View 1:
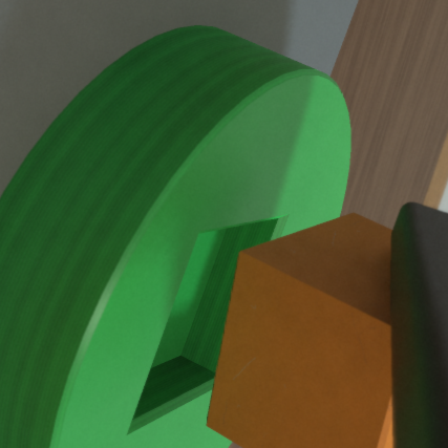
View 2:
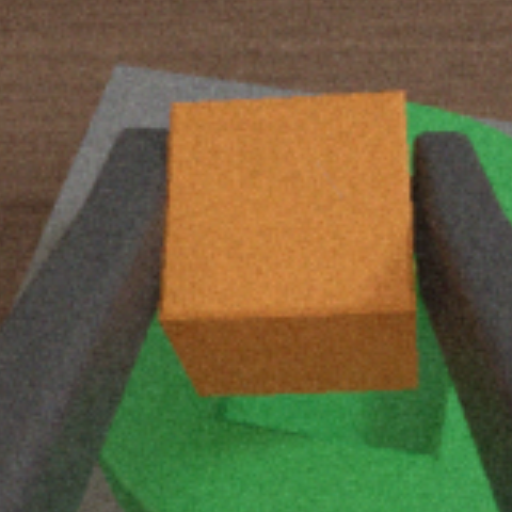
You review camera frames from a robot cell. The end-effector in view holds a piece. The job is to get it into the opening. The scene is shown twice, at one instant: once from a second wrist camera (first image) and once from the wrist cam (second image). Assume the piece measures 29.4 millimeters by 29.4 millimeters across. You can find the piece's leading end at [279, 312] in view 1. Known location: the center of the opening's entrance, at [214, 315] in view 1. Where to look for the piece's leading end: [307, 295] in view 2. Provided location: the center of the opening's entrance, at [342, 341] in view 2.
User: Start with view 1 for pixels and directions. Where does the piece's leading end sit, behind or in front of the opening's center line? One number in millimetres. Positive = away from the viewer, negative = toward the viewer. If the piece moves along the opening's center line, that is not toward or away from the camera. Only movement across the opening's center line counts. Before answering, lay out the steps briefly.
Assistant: View 1: leading end at [279, 312], opening at [214, 315]
View 2: leading end at [307, 295], opening at [342, 341]
Let g be the gap along the axis, d the offset away from view 1's camera, and s the offset downward in view 1
s ≈ -5.1 mm
In view 1 it looks 8.8 mm out along the axis: 0.94 g + 0.34 d + 0.01 s = 8.8
In view 2 it looks 6.2 mm out along the axis: 0.52 g + 0.75 d - 0.41 s = 6.2
Solving: g = 9.9 mm, d = -1.4 mm
Final answer: -1.4
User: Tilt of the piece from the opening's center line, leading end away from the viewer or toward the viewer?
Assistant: away
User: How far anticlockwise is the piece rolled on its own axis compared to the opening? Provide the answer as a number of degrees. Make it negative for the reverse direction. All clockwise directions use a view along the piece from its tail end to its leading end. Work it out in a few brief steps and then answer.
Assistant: Across its leading end, its midline runs from [263, 387] to [297, 232]
Matched to the opening, that would run from [253, 391] to [307, 230]
So it's rolled about 12° anticlockwise
Final answer: 12
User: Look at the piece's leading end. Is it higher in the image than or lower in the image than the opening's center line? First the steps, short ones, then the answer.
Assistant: Leading end at [279, 312], opening at [214, 315]
Gap along the axis ≈ 9.9 mm
Pushed straight in, it lands at [226, 286]
Its miss has a component of 31.8 px toward the top of the picture
Scale that way ≈ 6.29 px/mm
Offset = 31.8 / 6.29 = 5.1 mm
Final answer: higher
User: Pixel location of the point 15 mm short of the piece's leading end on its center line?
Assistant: [357, 352]
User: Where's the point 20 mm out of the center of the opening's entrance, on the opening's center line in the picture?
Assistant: [322, 369]
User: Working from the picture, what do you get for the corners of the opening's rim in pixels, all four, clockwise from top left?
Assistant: [200, 238], [284, 220], [225, 378], [132, 426]
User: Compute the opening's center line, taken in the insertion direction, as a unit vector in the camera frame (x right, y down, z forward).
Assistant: [-0.89, -0.41, 0.21]
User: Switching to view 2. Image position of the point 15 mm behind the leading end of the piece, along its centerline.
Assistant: [297, 250]
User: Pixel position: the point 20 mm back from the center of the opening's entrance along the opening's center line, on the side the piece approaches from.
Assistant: [344, 262]
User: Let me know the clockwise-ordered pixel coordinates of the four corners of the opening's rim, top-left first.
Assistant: [262, 240], [460, 272], [431, 451], [213, 413]
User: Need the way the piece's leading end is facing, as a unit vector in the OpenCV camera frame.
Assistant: [0.09, 0.56, 0.82]
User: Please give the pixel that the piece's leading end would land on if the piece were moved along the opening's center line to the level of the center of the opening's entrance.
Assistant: [307, 332]
